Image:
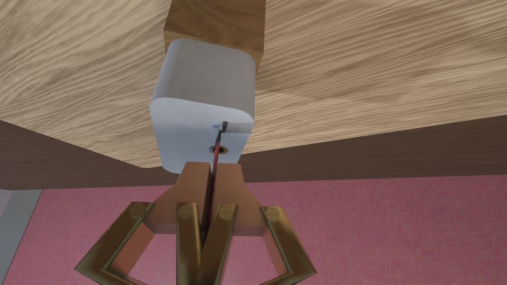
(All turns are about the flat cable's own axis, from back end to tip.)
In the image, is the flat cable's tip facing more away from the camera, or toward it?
away
